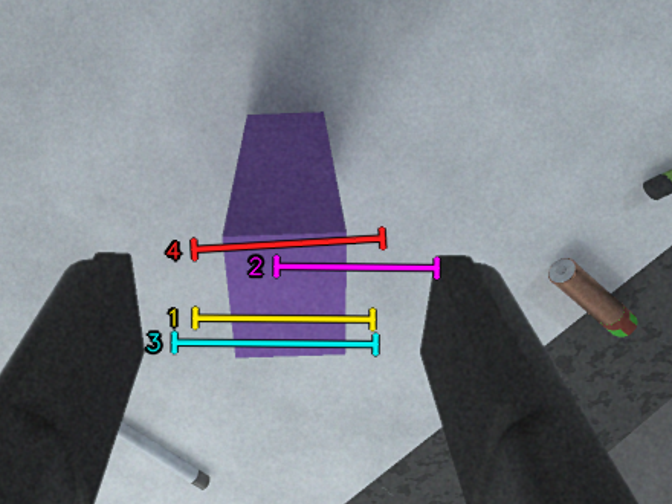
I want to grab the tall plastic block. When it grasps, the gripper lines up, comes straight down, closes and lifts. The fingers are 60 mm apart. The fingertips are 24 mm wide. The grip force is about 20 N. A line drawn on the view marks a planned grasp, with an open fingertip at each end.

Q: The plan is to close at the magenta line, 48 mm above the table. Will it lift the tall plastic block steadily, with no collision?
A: No.
